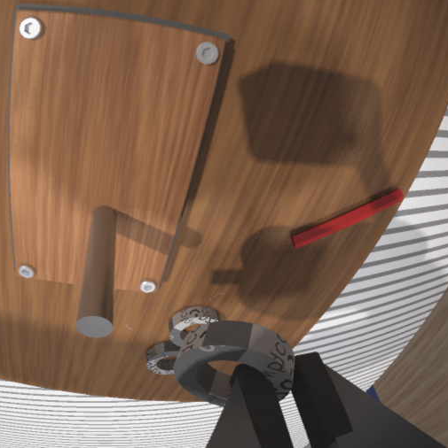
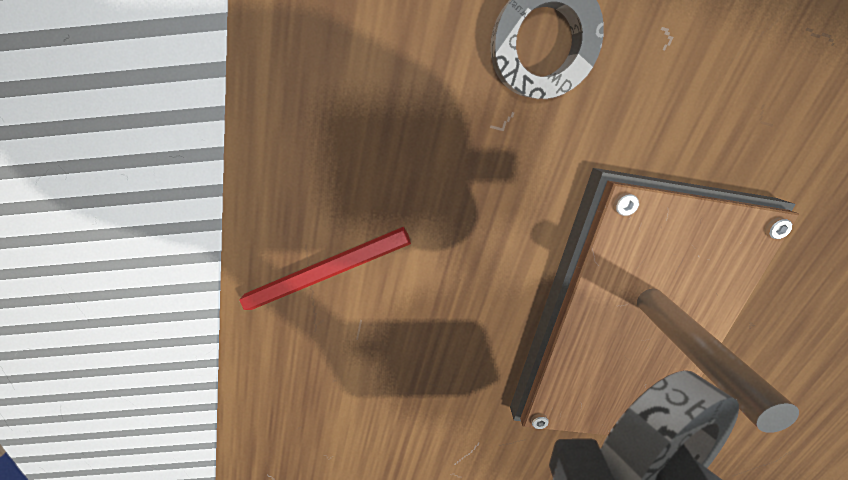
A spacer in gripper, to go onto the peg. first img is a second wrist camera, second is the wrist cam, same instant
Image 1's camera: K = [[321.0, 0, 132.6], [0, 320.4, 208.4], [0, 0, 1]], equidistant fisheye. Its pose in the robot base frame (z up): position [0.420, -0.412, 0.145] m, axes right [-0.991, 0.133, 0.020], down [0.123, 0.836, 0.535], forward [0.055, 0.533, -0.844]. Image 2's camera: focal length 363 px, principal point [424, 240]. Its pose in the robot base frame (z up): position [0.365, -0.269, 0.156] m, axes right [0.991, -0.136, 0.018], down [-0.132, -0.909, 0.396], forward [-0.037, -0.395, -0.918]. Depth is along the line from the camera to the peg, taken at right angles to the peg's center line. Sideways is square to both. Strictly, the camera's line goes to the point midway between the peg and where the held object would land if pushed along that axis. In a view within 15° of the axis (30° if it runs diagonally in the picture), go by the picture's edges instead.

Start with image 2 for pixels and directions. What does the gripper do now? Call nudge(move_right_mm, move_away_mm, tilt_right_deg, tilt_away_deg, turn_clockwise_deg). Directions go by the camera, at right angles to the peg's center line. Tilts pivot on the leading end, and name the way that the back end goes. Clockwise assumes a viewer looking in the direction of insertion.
nudge(21.8, 29.1, -17, -18, 0)
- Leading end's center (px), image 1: [237, 357]
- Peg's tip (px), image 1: [94, 327]
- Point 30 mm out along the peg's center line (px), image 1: [86, 444]
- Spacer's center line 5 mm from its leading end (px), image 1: [233, 373]
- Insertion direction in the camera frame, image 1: [-0.02, -0.54, 0.84]
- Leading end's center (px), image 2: [647, 430]
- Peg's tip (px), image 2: [777, 418]
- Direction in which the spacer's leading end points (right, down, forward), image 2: [-0.43, -0.37, 0.82]
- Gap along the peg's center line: 7.3 mm
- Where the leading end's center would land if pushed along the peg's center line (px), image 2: [628, 401]
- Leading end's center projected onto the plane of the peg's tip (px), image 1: [231, 335]
